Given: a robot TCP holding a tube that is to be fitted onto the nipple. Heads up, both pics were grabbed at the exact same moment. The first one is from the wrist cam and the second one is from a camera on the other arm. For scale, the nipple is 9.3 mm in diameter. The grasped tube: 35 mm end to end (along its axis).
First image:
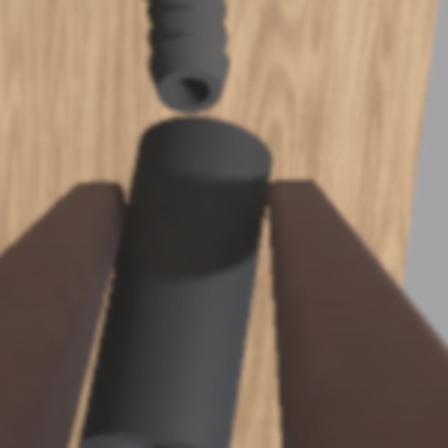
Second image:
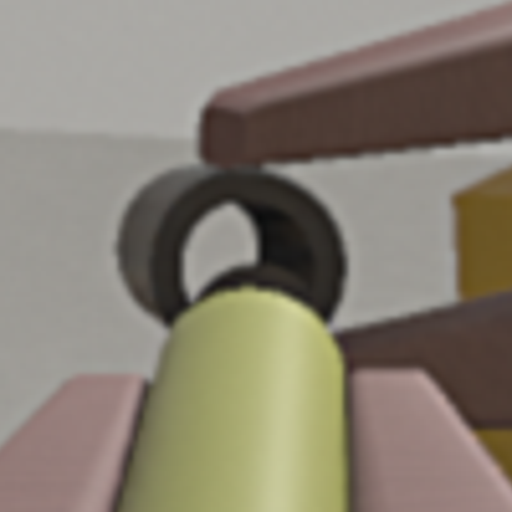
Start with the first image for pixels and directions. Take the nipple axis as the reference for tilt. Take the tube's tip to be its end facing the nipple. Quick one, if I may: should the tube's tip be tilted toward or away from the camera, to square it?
Away
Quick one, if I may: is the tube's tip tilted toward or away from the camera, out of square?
Toward
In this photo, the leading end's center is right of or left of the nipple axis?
right
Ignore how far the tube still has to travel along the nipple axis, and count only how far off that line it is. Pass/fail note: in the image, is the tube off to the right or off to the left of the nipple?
Off to the right
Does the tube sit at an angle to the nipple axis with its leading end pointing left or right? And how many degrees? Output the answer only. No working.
right, 10°
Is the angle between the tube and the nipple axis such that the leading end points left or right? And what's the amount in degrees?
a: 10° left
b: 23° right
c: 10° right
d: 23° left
c
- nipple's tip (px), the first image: (189, 92)
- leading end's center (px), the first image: (206, 151)
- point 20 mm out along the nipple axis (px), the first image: (194, 237)
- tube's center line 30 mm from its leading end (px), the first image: (161, 410)
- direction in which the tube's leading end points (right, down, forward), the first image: [0.12, -0.87, 0.47]
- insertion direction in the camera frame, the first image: [-0.07, -0.80, 0.59]
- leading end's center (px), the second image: (249, 267)
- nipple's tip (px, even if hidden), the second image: (257, 315)
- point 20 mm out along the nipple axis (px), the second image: (264, 253)
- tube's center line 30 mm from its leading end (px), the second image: (206, 251)
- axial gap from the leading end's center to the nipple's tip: 8 mm
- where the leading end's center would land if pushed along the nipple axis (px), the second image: (246, 292)
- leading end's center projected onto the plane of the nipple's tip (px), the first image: (203, 96)
